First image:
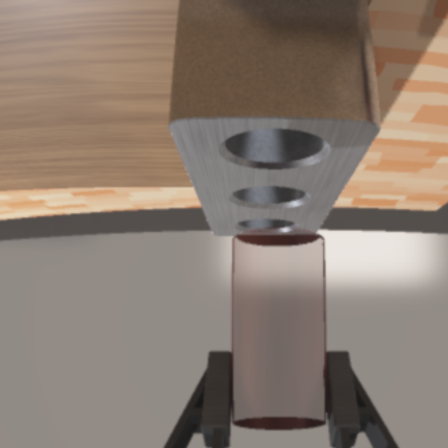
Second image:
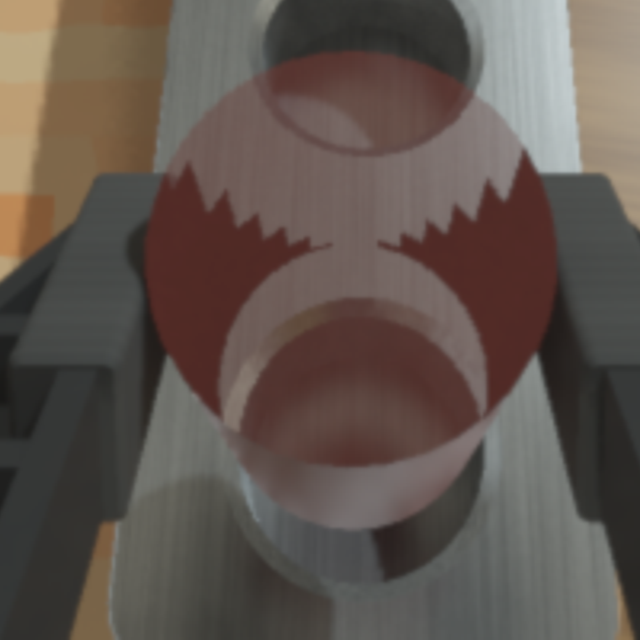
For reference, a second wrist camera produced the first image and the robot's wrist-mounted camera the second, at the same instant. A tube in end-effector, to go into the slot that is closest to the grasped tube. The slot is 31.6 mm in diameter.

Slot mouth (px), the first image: (274, 151)
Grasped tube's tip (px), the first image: (278, 237)
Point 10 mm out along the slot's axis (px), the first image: (274, 180)
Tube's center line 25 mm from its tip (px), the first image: (279, 317)
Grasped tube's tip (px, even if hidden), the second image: (353, 381)
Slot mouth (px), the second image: (361, 440)
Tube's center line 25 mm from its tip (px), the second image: (352, 334)
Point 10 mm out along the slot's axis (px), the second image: (362, 425)
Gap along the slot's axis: 28.3 mm
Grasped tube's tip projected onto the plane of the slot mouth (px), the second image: (352, 430)
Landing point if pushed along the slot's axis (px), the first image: (277, 152)
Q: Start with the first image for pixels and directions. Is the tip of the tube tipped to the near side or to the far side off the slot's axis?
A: Far side
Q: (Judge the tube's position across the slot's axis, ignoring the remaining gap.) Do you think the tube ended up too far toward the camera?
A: No
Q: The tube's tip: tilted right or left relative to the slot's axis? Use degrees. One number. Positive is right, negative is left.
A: 0
